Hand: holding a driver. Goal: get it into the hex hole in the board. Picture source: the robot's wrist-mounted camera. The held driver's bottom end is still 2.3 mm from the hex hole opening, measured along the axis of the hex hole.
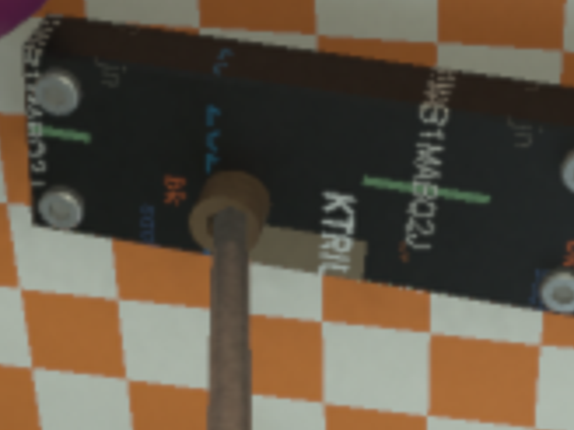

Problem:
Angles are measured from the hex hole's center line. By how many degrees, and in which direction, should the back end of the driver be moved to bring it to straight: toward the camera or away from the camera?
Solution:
10°, away from the camera

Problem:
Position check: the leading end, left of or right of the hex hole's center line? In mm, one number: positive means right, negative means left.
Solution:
0

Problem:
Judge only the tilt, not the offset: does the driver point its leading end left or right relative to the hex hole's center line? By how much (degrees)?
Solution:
11° left

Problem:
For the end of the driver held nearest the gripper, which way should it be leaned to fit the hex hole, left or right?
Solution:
left

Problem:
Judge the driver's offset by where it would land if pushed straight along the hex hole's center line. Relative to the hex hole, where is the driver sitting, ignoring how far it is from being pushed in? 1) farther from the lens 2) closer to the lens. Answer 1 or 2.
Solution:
2

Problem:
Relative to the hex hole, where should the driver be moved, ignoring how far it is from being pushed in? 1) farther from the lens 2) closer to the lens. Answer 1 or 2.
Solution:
1

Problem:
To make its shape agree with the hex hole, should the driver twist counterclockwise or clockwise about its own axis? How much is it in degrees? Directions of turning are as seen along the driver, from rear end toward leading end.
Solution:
Hard to tell from this view: probably between 27° clockwise and 2° counterclockwise. A closer look or another angle would help.
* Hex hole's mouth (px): (224, 227)
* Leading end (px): (230, 220)
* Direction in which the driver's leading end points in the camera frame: [0.00, -0.45, 0.89]
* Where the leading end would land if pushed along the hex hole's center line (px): (234, 211)
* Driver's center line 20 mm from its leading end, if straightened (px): (192, 309)
